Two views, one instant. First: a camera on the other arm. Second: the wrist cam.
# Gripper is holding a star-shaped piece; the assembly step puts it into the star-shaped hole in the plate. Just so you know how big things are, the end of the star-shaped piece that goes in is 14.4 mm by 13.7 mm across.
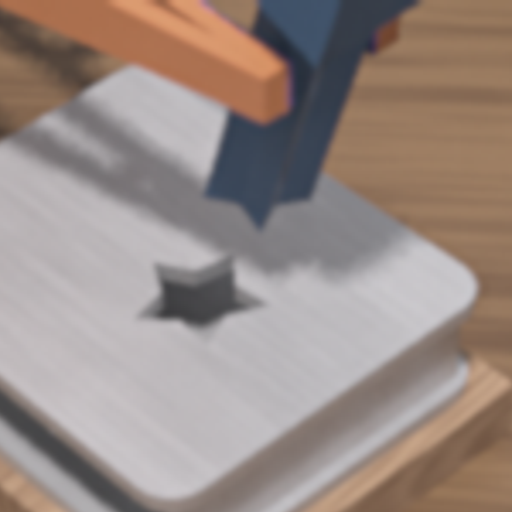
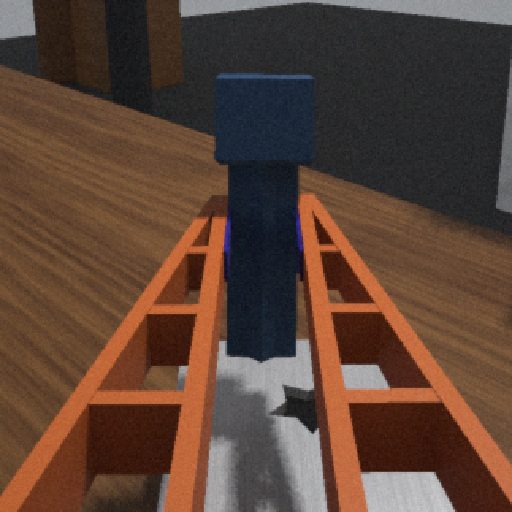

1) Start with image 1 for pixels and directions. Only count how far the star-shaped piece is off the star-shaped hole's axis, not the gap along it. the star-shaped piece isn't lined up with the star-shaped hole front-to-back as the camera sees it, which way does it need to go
forward, toward the camera

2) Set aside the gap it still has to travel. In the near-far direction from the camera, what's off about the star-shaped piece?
It's too far from the camera.

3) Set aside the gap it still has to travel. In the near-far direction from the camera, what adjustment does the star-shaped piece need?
Move it nearer the camera.

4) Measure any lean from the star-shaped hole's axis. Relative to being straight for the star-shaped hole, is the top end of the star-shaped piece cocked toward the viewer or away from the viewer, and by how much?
Toward the viewer, 15°

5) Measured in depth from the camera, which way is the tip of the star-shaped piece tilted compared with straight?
Away from the camera

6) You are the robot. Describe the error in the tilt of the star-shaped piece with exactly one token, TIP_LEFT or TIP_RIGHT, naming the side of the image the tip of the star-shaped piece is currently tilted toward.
TIP_LEFT

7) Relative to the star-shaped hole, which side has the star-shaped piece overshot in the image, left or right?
Right
